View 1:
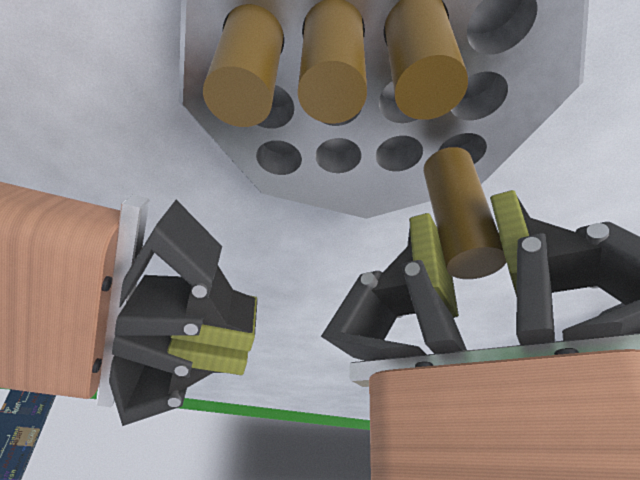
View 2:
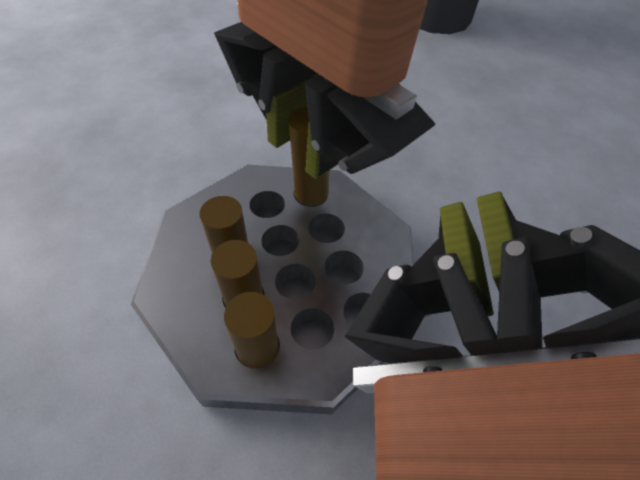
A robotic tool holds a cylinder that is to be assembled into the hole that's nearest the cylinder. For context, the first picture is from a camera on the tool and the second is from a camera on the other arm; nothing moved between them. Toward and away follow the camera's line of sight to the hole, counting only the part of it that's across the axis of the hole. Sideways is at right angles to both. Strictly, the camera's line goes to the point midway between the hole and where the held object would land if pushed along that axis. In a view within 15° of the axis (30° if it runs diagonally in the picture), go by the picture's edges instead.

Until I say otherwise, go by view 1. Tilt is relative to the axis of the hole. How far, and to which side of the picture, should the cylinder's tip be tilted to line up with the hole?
2° to the right
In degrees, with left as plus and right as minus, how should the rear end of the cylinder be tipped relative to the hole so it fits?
+2°
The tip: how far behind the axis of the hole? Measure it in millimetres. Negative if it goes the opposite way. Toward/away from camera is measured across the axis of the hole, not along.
-5.4
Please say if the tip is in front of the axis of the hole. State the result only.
Yes
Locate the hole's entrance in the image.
(461, 152)
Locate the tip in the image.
(447, 166)
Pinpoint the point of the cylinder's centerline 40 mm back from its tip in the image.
(471, 246)
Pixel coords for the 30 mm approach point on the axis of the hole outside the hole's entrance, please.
(476, 207)
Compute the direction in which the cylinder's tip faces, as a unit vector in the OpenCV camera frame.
[0.01, -0.79, 0.61]
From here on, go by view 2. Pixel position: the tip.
(311, 192)
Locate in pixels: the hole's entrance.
(311, 193)
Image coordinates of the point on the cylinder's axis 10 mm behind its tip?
(311, 179)
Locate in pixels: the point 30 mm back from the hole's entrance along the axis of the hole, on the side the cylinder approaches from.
(312, 154)
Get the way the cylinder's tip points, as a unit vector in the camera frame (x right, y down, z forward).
[0.01, 0.59, 0.81]
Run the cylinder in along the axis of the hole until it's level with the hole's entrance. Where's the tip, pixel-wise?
(311, 205)
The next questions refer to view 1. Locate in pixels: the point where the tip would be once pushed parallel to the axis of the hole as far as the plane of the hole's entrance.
(442, 148)
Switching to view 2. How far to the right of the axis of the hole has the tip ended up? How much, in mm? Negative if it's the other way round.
+0.4
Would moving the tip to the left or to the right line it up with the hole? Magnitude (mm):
Left, 0.4 mm
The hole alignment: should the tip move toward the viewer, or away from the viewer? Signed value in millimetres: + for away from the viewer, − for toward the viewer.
+8.5
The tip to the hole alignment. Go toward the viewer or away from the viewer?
Away
